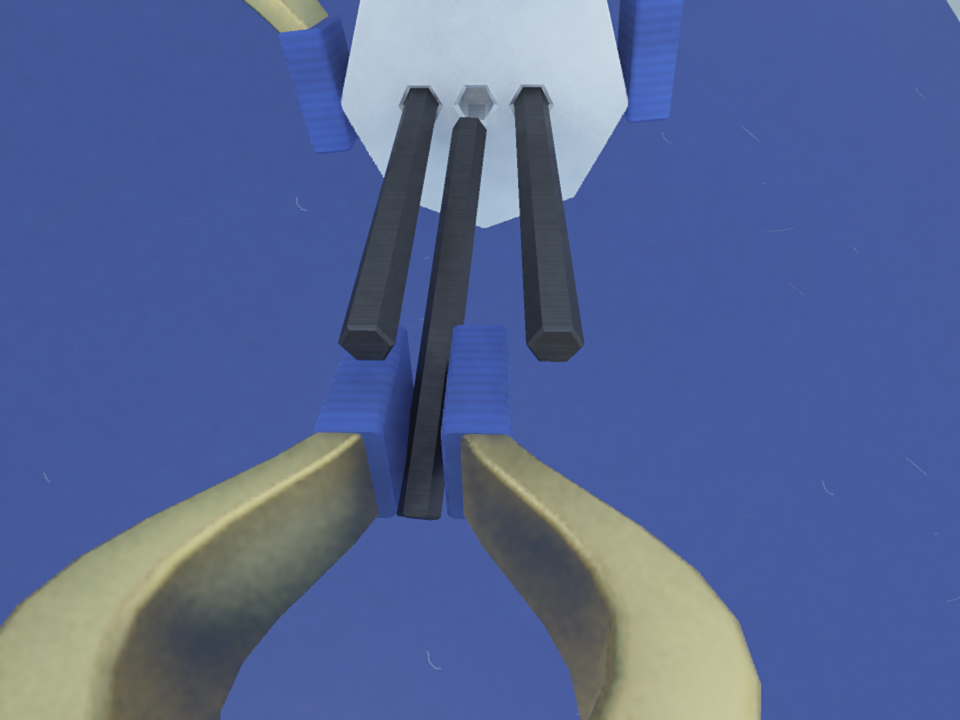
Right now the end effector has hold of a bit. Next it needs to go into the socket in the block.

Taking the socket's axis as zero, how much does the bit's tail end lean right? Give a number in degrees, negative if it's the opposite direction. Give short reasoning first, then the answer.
Tip at x=469, y=127
50 mm back along its center line: x=439, y=352
If it were straight, that would be at x=457, y=287
The difference has a component of 15.0 px left
At about 6.41 px/mm, that's 15.0 / 6.41 = 2.3 mm
Its tail end leans asin(2.3 / 50) = 3° that way, so its tip points right
Answer: -3
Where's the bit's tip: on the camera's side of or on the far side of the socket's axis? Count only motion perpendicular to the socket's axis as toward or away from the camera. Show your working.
Tip at x=469, y=127, socket at x=475, y=105
Gap along the axis ≈ 5.3 mm
Pushed straight in, it lands at x=470, y=116
Its miss has a component of 10.9 px away from the camera
Scale that way ≈ 4.84 px/mm
Offset = 10.9 / 4.84 = 2.3 mm
Answer: far side
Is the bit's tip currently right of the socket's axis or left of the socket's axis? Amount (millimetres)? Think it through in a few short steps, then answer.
Tip at x=469, y=127, socket at x=475, y=105
Gap along the axis ≈ 5.3 mm
Pushed straight in, it lands at x=470, y=116
Its miss has a component of 4.3 px left
Scale that way ≈ 4.76 px/mm
Offset = 4.3 / 4.76 = 0.9 mm
Answer: left, 0.9 mm
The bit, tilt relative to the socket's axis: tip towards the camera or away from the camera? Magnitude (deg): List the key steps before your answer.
Tip at x=469, y=127
50 mm back along its center line: x=439, y=352
If it were straight, that would be at x=457, y=287
The difference has a component of 80.9 px away from the camera
At about 4.56 px/mm, that's 80.9 / 4.56 = 17.7 mm
Its tail end leans asin(17.7 / 50) = 21° that way, so its tip points towards the camera
Answer: towards, 21°
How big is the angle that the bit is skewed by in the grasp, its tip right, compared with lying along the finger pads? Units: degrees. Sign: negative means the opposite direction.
5
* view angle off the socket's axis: 23°
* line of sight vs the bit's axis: 45°
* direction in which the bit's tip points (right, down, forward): [0.10, -0.93, 0.36]
